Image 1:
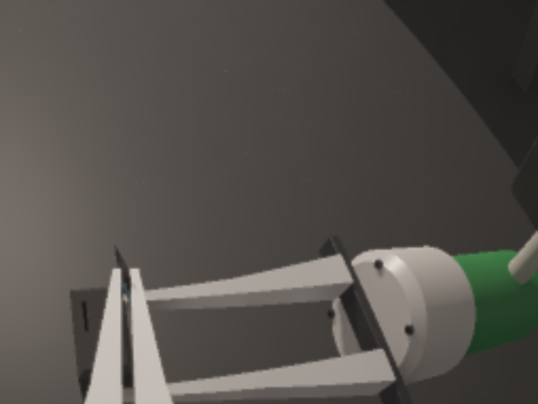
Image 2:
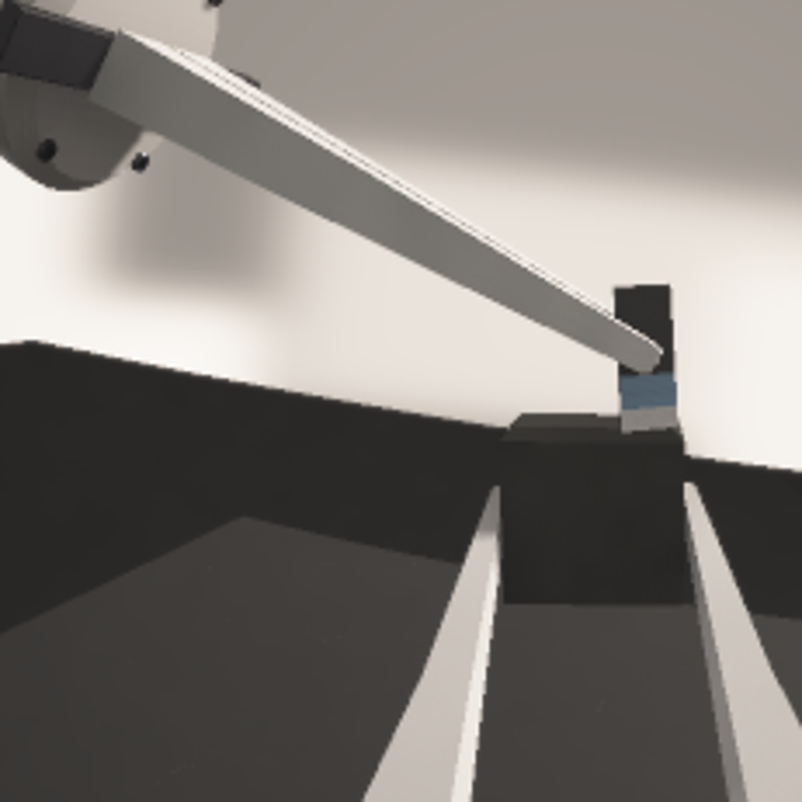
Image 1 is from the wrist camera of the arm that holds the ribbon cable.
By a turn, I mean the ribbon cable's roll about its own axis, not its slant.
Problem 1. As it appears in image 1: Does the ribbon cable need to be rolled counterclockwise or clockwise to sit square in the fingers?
clockwise
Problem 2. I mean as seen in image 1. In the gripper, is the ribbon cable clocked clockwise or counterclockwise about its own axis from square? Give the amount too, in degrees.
counterclockwise, 24 deg
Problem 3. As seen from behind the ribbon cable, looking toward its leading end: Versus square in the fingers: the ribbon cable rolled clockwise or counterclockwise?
counterclockwise
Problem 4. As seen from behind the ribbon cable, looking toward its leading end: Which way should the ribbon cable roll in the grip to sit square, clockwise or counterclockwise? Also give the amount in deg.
clockwise, 24 deg
